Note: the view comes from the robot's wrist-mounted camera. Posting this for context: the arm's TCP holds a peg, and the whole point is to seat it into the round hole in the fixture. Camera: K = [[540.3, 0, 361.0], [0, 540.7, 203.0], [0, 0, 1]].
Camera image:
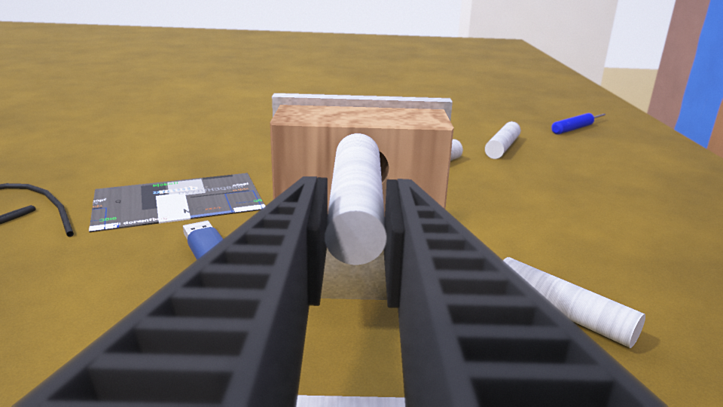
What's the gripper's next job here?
Shift the peg 2.5 mm to the right and 5.6 mm away from the viewer. Then guide it straight in.

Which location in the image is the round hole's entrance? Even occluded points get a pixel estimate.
[365, 169]

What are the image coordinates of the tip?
[357, 154]

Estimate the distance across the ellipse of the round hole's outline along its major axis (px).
46 px

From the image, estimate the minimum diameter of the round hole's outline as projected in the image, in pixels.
43 px

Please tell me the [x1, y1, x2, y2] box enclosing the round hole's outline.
[342, 147, 388, 190]

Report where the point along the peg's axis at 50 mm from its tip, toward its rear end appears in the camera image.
[355, 229]

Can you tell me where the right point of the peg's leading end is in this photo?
[379, 154]

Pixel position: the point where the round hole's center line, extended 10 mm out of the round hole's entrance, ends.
[365, 181]

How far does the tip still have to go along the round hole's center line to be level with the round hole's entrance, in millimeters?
2.4 mm

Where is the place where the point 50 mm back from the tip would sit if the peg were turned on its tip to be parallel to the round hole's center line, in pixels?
[355, 229]

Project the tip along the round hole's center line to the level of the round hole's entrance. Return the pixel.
[357, 151]

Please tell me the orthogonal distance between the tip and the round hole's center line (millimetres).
6.1 mm
